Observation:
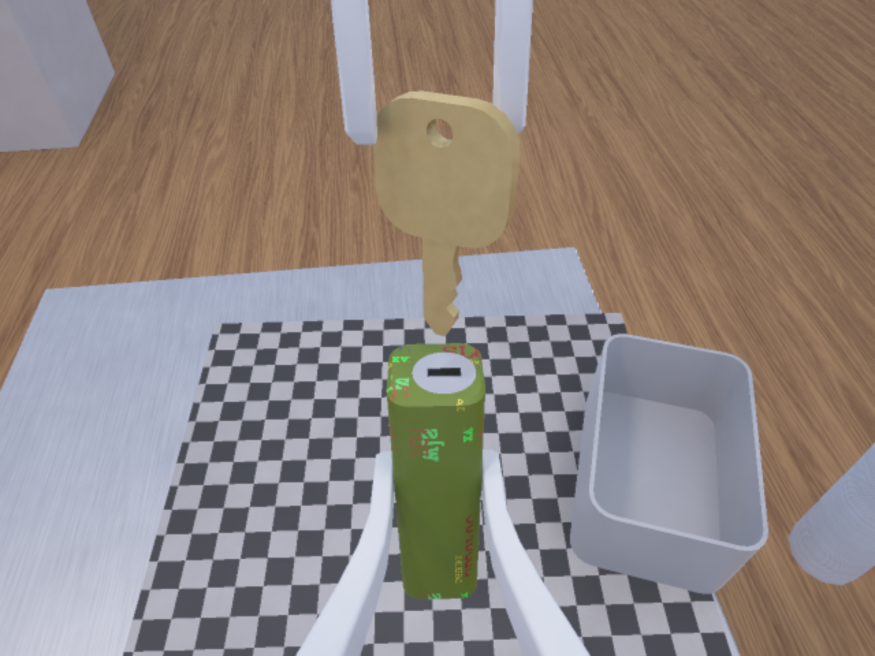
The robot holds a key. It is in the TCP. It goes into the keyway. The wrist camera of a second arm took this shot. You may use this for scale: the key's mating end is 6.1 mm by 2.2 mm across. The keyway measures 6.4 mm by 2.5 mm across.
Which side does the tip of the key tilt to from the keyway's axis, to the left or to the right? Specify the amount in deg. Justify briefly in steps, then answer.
Tip at (442, 331)
30 mm back along its center line: (444, 168)
If it were straight, that would be at (440, 165)
The difference has a component of 3.5 px to the right
At about 6.93 px/mm, that's 3.5 / 6.93 = 0.5 mm
Its tail end leans asin(0.5 / 30) = 1° that way, so its tip points to the left
Answer: left, 1°
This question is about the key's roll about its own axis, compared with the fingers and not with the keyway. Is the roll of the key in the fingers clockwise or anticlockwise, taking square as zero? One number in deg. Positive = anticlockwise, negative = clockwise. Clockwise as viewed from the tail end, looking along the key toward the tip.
-25
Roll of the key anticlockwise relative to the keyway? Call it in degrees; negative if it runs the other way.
-25
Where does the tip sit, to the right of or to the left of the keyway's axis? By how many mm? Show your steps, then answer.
Tip at (442, 331), keyway at (444, 372)
Gap along the axis ≈ 12.6 mm
Pushed straight in, it lands at (443, 386)
Its miss has a component of 1.4 px to the left
Scale that way ≈ 5.32 px/mm
Offset = 1.4 / 5.32 = 0.3 mm
Answer: left, 0.3 mm
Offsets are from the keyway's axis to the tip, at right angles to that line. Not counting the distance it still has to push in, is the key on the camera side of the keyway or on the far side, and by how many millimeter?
On the camera side, 4.0 mm.
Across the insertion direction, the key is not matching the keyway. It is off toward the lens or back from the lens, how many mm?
Toward the lens, 4.0 mm.
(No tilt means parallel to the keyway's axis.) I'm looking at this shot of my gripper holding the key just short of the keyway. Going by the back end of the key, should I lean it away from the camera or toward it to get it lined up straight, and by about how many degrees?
Away from the camera, 2°
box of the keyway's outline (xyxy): [427, 367, 461, 377]
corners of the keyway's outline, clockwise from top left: (427, 368), (460, 367), (461, 376), (427, 377)
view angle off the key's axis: 51°
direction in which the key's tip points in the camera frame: [0.00, 0.79, 0.61]
